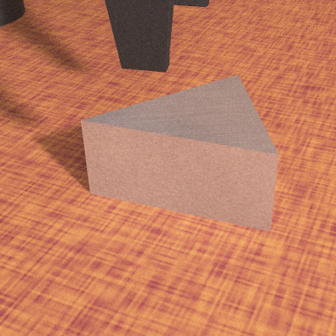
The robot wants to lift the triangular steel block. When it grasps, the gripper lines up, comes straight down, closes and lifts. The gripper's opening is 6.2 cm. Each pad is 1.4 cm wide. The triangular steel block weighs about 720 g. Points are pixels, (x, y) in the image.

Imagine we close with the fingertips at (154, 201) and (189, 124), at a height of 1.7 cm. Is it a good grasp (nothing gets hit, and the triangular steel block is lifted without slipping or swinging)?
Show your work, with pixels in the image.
Way in: a finger hits the triangular steel block at (204, 85).
Answer: No
